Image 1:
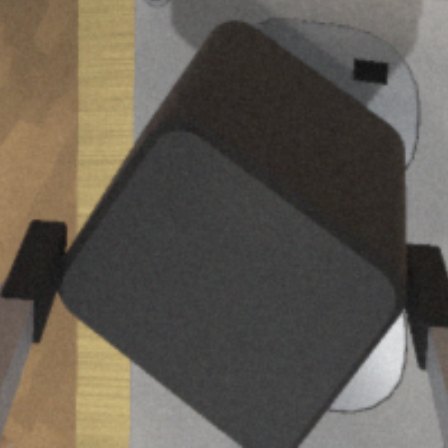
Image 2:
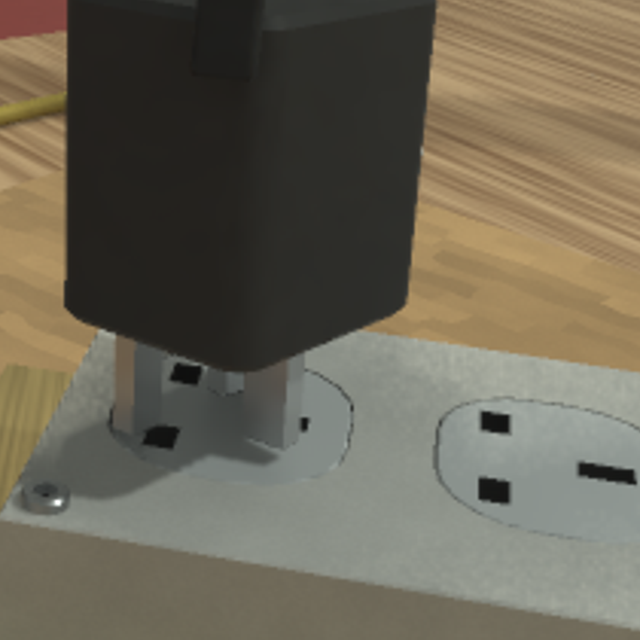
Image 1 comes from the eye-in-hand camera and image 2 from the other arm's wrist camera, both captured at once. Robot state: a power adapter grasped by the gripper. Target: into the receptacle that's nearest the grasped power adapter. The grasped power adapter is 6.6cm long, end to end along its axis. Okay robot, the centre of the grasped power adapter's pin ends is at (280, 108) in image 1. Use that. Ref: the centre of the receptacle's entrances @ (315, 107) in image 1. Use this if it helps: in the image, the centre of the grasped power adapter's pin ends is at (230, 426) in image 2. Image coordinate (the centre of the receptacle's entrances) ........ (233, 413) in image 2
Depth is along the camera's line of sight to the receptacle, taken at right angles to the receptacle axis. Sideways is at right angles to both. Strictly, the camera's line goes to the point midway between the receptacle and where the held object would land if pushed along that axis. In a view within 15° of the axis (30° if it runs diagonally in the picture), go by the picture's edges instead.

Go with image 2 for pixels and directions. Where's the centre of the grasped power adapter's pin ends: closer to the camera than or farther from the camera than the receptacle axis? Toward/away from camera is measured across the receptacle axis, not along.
Closer
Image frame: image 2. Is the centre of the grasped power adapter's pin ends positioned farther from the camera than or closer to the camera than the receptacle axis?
Closer
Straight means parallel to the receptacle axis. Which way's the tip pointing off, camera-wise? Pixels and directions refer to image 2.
Toward the camera.
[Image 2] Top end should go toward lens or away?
toward
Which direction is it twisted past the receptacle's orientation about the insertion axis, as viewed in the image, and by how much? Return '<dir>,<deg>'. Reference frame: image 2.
clockwise,31
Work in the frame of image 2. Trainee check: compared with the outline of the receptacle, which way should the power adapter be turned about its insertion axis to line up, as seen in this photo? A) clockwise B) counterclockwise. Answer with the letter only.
B
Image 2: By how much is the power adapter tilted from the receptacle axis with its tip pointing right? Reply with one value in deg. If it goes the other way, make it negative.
3
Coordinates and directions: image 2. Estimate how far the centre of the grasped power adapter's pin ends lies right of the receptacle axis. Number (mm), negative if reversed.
-0.1
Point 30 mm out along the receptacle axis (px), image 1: (287, 183)
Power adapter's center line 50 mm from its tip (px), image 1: (241, 235)
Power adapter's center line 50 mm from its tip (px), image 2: (248, 101)
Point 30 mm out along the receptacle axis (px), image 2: (253, 236)
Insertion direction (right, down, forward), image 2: [-0.08, 0.87, 0.48]
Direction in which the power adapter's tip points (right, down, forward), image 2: [-0.03, 0.91, 0.40]
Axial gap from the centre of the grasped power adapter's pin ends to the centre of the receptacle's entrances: 1.6 mm
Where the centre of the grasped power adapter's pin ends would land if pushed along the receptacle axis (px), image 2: (229, 435)
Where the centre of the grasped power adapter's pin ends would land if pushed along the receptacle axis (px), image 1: (282, 105)
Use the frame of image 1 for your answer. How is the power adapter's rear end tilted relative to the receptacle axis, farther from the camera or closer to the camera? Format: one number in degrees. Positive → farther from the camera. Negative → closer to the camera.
-5
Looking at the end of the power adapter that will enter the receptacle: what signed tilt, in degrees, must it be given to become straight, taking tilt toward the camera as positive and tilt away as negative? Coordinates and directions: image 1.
5°
